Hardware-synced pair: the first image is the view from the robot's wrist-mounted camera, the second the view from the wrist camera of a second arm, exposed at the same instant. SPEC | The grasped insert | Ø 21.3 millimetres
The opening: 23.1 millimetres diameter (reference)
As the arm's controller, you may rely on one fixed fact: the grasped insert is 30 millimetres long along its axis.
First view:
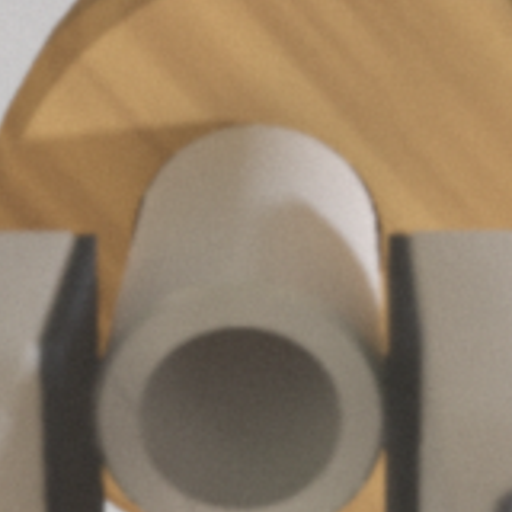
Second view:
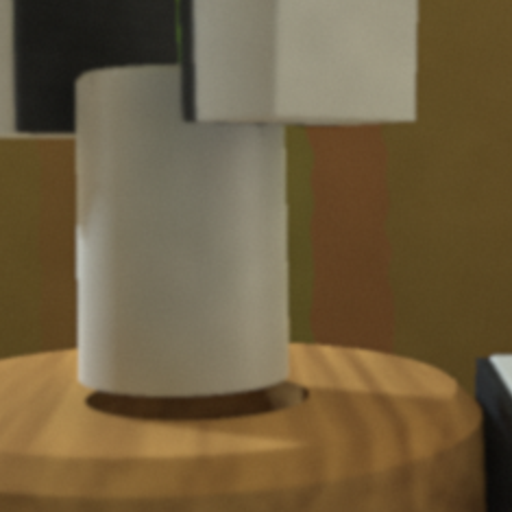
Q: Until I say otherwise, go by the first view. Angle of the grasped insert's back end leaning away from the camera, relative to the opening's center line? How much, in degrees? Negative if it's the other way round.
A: +0.5

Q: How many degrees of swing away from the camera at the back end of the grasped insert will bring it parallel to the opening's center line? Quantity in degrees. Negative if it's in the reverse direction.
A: -0.5
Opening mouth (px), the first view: (257, 244)
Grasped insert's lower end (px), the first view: (257, 236)
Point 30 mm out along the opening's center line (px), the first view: (242, 419)
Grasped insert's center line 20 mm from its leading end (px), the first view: (246, 346)
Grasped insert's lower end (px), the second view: (184, 374)
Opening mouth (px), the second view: (197, 395)
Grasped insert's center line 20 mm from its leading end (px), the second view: (181, 177)
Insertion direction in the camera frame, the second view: [0.03, 1.00, -0.04]
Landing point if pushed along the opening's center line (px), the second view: (185, 398)
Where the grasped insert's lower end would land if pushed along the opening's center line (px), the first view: (258, 225)
